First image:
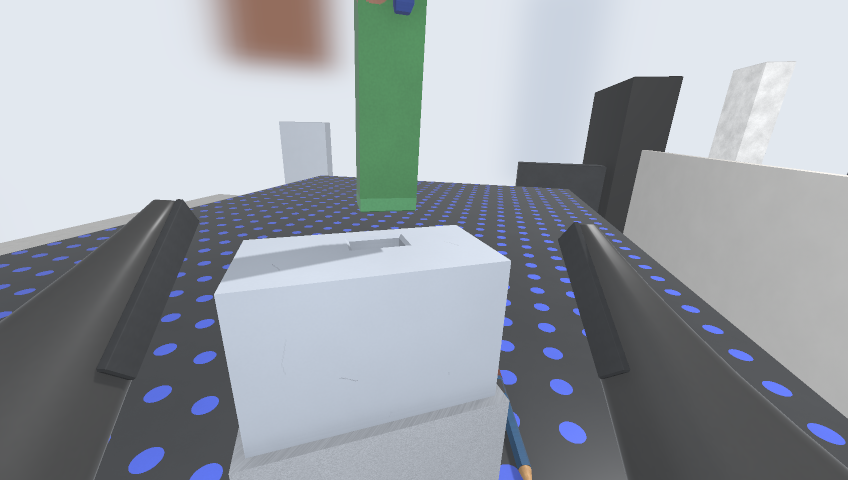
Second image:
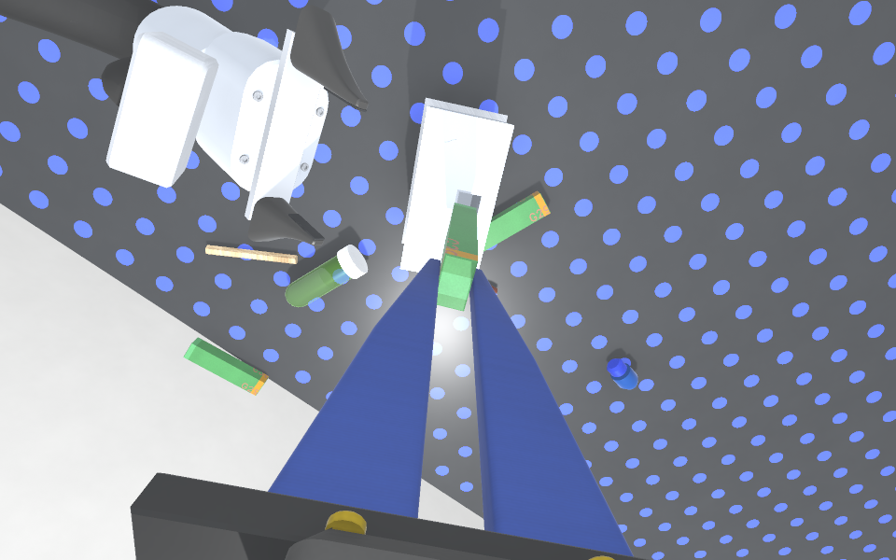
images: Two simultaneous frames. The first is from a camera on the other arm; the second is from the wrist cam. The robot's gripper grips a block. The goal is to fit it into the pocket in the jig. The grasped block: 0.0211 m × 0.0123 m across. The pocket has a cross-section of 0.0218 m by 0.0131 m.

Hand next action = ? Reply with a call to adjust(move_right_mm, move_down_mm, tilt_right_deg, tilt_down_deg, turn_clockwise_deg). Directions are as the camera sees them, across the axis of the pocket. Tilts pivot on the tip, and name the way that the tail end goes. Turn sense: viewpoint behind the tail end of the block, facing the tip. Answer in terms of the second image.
adjust(3.8, -2.2, 4, 0, -2)
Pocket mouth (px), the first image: (377, 241)
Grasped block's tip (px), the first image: (385, 207)
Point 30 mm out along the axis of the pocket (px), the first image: (376, 167)
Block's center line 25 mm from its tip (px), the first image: (386, 141)
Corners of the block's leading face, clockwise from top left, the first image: (358, 204), (406, 202), (414, 210), (361, 212)
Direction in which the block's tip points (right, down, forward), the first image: [-0.05, 0.93, 0.36]
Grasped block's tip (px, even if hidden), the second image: (460, 223)
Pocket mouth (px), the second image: (466, 212)
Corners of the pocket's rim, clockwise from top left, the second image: (459, 192), (481, 196), (473, 232), (451, 228)
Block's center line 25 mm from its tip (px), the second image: (459, 236)
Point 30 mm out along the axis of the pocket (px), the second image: (469, 226)
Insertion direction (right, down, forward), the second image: [-0.01, -0.39, 0.92]
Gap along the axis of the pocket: 15.0 mm
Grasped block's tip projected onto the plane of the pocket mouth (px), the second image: (459, 216)
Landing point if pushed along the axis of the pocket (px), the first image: (386, 243)
